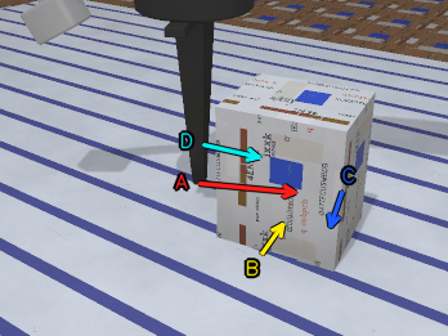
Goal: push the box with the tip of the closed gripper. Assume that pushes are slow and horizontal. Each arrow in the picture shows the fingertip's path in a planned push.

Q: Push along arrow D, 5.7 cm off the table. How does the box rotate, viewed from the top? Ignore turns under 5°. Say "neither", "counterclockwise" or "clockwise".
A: counterclockwise
